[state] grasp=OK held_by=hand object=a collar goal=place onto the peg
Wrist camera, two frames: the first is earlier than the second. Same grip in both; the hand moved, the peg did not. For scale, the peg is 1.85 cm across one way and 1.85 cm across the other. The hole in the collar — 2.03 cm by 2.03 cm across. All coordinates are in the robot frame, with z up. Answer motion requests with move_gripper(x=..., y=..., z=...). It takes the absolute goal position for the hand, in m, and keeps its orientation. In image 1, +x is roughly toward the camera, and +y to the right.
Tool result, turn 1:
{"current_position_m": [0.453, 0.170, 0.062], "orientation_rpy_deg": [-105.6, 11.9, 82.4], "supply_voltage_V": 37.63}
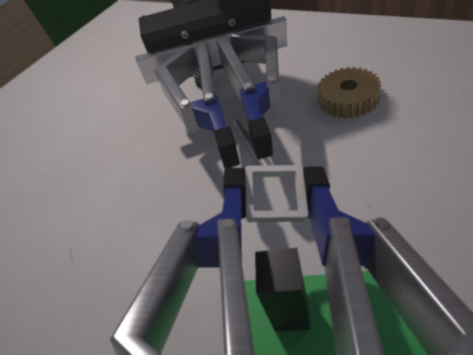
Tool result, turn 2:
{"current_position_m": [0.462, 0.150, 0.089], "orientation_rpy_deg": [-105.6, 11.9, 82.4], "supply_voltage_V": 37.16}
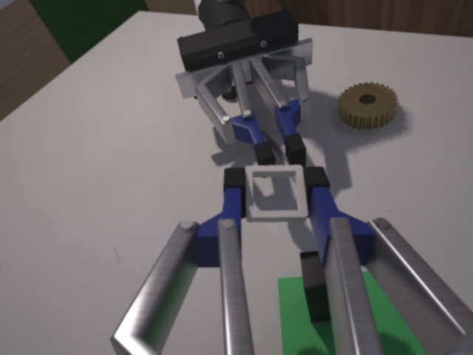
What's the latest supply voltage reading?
37.16 V
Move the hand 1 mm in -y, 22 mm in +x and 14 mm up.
move_gripper(x=0.484, y=0.149, z=0.103)
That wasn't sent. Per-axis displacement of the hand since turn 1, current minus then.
[0.009, -0.020, 0.027]
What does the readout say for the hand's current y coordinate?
0.150 m
